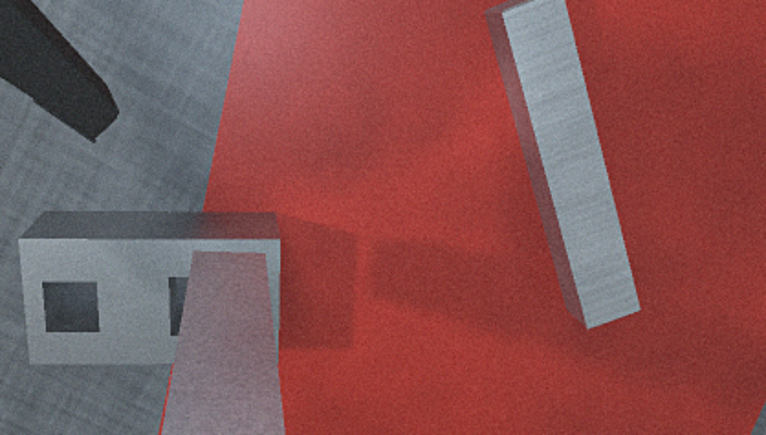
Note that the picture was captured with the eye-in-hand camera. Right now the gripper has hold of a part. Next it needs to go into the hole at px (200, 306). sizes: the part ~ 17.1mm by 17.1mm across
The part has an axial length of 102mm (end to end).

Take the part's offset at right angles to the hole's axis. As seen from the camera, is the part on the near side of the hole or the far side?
near
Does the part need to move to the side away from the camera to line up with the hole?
Yes
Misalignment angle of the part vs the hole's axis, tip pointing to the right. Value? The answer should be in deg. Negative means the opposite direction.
0
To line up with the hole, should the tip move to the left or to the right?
left
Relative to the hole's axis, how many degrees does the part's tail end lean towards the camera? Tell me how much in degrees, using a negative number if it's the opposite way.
0
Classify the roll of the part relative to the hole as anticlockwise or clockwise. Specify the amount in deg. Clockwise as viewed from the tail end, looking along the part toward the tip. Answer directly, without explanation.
clockwise, 2°
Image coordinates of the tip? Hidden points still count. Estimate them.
(228, 284)
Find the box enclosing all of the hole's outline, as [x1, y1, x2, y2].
[168, 277, 232, 335]
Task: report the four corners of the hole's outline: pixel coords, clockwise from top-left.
(168, 277), (232, 277), (232, 335), (170, 335)
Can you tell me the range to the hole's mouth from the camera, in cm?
23.0 cm
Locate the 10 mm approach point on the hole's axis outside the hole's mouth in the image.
(199, 320)
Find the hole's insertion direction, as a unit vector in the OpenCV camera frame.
[-0.05, -0.32, 0.95]
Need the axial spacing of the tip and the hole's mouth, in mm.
30 mm
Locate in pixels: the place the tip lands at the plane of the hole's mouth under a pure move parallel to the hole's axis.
(229, 248)
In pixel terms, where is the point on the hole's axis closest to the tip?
(195, 350)
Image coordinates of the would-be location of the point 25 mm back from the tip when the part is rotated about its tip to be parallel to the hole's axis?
(227, 324)
